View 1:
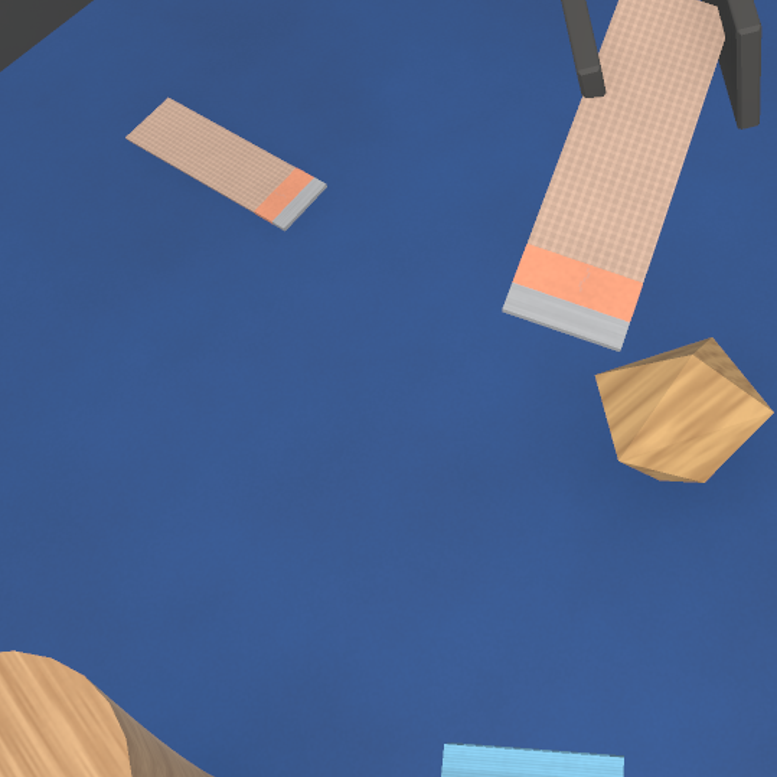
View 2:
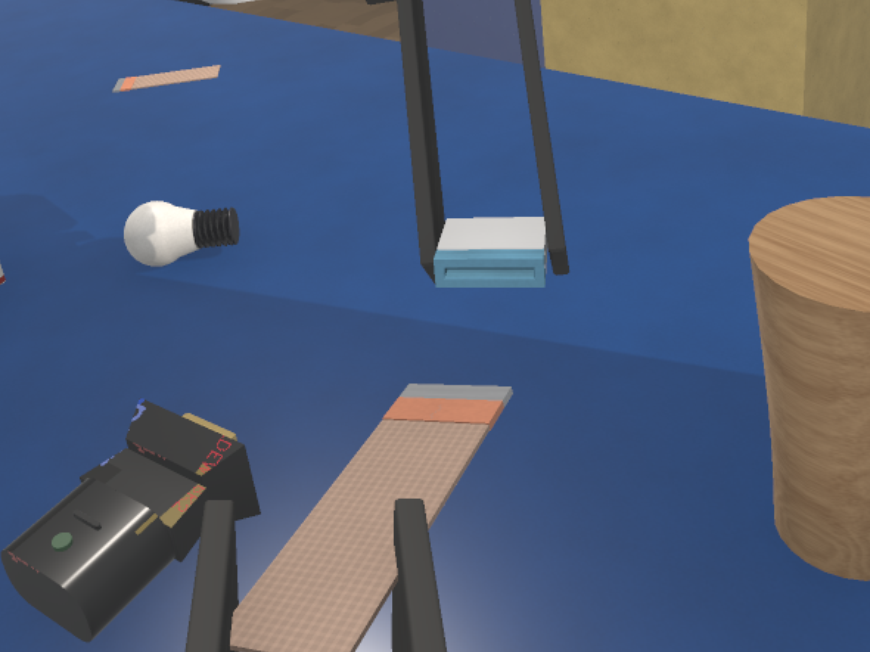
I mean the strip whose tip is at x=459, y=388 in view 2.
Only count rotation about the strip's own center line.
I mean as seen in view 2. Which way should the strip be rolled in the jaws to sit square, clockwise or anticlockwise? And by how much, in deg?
Clockwise, 15°
